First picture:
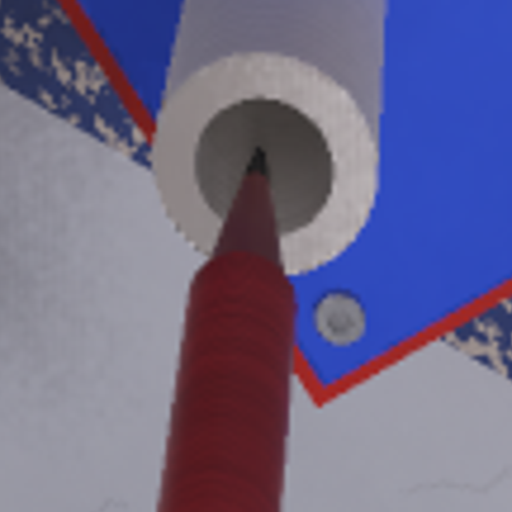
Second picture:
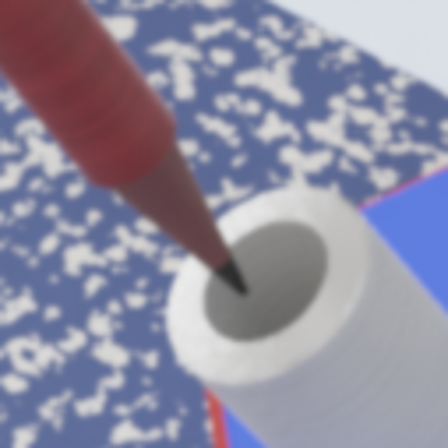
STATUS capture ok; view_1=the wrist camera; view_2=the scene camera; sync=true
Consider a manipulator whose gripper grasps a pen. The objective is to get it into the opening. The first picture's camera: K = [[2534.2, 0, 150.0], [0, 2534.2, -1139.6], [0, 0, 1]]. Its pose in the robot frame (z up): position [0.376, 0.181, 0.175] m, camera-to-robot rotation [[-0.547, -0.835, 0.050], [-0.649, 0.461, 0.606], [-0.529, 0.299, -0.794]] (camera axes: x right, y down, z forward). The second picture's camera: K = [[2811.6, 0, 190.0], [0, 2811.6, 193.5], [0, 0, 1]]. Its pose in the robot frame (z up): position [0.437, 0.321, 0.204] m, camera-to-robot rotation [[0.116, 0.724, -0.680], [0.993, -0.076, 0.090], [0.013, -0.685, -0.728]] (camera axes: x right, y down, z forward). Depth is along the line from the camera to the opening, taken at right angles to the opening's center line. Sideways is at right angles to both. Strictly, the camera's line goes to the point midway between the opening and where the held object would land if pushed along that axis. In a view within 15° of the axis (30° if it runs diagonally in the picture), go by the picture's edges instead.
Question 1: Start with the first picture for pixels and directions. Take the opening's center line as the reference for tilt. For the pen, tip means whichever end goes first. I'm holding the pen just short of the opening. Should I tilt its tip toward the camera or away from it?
Away from the camera.
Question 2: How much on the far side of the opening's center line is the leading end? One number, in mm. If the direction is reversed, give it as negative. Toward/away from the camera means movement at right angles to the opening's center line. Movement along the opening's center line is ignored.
-2.2
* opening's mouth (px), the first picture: (263, 167)
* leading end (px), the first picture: (259, 152)
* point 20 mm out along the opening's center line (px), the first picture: (244, 315)
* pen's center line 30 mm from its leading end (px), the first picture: (229, 421)
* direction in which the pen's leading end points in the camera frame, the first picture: [0.11, -0.10, 0.99]
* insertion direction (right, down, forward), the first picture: [0.11, -0.02, 0.99]
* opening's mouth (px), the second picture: (264, 280)
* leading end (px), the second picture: (244, 292)
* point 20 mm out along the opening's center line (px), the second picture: (130, 135)
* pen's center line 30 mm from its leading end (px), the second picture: (45, 39)
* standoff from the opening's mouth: 1.9 mm
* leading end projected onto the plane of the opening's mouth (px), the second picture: (256, 305)
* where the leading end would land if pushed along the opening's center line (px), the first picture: (261, 139)
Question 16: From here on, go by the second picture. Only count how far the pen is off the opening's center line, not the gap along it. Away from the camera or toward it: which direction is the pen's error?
Toward the camera.
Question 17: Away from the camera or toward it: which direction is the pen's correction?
Away from the camera.
